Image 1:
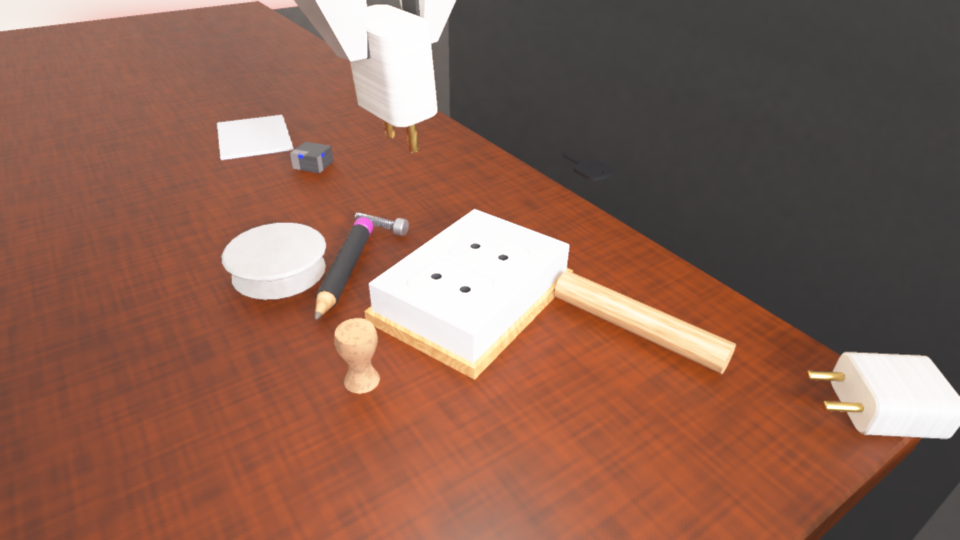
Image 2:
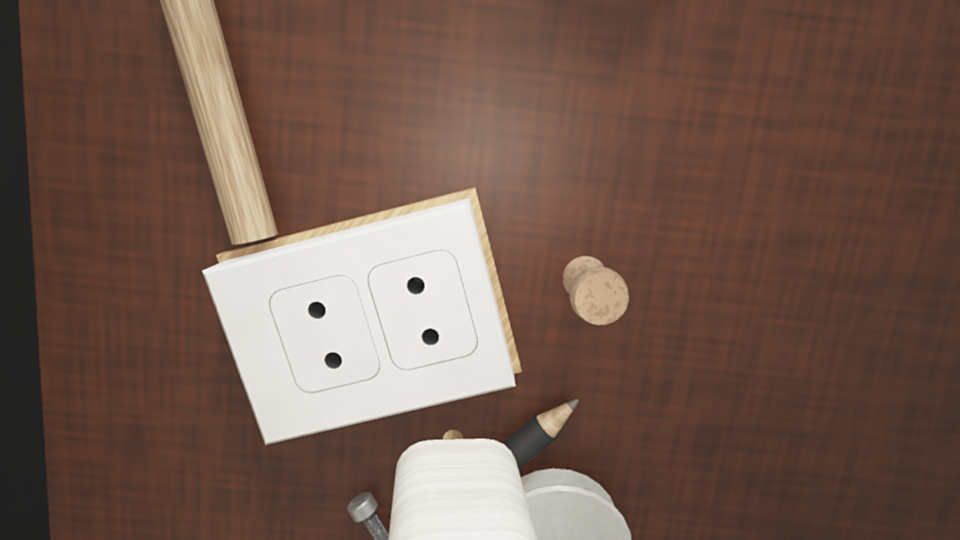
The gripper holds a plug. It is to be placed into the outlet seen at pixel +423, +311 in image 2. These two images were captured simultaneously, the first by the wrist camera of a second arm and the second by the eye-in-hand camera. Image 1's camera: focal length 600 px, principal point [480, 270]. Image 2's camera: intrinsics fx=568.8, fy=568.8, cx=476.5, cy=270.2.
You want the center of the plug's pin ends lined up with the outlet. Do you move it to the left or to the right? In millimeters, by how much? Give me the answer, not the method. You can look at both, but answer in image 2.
left, 17 mm
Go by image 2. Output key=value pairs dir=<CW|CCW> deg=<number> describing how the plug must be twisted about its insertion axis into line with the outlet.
dir=CCW deg=15.3
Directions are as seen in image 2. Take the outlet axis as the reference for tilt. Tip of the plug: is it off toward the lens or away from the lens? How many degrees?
Away from the lens, 1.7°
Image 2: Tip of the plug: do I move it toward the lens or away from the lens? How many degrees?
Toward the lens, 1.7°
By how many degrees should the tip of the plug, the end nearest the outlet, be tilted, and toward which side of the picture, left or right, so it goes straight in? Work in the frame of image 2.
4.9° to the right
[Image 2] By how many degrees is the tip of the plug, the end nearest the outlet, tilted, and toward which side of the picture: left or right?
4.9° to the left
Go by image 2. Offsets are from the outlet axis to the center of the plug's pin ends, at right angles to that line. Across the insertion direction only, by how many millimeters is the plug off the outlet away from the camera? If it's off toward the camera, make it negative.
+13 mm
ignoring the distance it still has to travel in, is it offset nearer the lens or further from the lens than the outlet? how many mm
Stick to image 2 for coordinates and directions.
further from the lens, 13 mm
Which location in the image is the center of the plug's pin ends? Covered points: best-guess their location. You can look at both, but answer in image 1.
[402, 143]
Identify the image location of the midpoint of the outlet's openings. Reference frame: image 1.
[450, 282]
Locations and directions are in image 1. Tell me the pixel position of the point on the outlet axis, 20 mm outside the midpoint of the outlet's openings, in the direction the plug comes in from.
[450, 251]
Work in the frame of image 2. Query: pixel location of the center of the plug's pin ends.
[452, 477]
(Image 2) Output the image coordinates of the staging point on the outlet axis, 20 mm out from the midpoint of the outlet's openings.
[416, 329]
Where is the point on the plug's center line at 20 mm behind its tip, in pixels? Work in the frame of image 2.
[456, 537]
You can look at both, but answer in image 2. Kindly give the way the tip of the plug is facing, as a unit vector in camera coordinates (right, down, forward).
[-0.08, -0.20, 0.98]
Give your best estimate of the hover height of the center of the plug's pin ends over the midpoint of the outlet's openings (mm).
77 mm
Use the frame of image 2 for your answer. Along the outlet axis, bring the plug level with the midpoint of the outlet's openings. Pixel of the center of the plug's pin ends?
[463, 354]
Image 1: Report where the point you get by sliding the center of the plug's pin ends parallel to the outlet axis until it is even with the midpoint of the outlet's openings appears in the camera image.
[411, 278]
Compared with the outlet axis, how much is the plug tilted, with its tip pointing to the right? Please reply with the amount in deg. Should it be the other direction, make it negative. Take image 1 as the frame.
3.8
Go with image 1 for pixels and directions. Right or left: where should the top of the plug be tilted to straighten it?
right
